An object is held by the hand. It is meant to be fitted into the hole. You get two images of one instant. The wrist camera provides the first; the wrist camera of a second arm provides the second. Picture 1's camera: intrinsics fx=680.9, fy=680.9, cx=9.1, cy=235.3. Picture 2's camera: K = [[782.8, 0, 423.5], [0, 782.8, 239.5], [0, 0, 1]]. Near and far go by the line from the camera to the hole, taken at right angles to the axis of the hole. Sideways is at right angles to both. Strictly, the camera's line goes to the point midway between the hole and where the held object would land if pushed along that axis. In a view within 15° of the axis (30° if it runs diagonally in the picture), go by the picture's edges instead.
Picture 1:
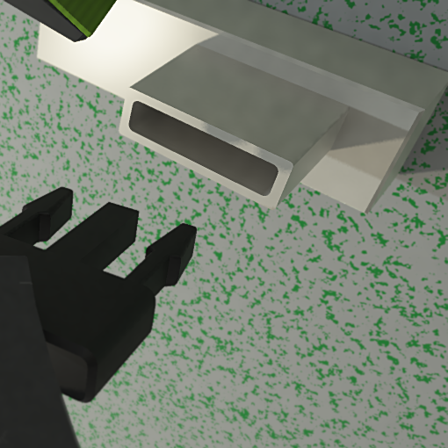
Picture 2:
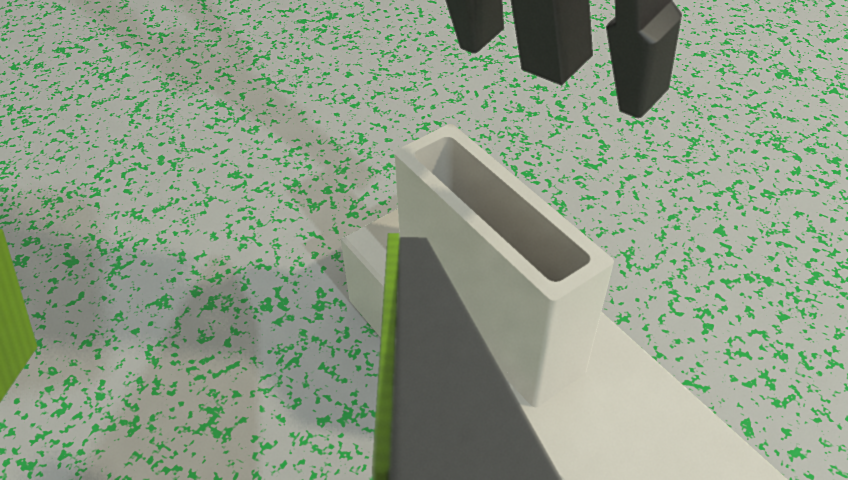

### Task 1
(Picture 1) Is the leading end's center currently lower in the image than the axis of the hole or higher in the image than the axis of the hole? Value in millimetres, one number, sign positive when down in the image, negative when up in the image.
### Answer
2
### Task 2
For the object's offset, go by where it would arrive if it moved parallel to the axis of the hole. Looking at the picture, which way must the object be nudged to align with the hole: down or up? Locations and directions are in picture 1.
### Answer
Up
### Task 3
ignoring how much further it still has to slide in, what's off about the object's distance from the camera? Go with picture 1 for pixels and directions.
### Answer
it's too far
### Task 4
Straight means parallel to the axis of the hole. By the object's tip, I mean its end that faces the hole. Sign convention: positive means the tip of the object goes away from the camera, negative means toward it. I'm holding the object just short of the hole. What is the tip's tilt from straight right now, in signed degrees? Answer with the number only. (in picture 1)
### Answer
12
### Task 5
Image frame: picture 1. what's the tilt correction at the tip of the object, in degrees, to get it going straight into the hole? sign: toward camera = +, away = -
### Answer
+12°
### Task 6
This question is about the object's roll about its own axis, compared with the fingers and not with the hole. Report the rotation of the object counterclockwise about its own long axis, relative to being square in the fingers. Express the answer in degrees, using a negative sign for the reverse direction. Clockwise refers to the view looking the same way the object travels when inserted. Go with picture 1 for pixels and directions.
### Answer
6
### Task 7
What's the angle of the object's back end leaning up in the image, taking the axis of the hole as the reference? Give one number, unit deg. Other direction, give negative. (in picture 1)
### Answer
1
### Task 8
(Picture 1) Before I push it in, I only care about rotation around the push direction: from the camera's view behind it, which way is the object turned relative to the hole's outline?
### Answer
Counterclockwise
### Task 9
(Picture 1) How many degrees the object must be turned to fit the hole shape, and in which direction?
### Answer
10° clockwise
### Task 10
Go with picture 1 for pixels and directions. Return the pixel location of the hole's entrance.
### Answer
[198, 146]
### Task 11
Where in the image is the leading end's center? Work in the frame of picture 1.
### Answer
[123, 220]
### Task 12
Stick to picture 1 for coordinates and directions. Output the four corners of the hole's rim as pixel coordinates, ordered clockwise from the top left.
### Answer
[133, 98], [280, 167], [267, 198], [127, 128]
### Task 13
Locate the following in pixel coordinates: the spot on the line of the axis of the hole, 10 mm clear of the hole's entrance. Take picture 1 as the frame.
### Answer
[173, 167]
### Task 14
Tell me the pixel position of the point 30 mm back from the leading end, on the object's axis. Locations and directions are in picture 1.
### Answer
[42, 286]
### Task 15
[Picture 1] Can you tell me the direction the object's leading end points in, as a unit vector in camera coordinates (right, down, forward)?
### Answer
[0.57, -0.39, 0.72]
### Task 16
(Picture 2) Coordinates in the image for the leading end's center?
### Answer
[557, 65]
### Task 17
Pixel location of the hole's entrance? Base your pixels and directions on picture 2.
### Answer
[496, 203]
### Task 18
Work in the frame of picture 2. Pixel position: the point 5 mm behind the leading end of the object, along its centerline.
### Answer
[553, 35]
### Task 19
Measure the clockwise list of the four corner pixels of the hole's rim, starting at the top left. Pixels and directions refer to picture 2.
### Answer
[410, 153], [448, 134], [594, 259], [554, 285]
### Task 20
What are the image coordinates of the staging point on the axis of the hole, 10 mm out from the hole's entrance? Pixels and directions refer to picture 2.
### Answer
[500, 154]
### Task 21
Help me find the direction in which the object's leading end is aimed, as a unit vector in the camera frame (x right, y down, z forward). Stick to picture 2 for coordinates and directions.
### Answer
[0.22, 0.62, 0.75]
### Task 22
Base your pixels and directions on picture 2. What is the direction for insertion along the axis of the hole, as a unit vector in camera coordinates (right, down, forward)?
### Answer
[0.02, 0.67, 0.74]
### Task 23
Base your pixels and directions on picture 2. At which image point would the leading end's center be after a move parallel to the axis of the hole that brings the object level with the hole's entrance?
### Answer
[541, 189]
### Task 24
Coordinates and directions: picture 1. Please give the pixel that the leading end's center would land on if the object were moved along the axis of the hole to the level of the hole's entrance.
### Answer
[182, 170]
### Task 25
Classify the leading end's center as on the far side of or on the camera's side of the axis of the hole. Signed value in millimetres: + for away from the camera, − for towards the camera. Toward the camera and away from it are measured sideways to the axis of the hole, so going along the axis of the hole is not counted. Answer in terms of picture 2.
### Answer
4
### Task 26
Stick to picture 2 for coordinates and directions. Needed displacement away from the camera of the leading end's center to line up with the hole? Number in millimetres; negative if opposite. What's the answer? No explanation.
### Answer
-4
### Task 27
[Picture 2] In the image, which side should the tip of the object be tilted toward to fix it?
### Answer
Left
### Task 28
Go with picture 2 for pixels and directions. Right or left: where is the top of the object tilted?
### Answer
left
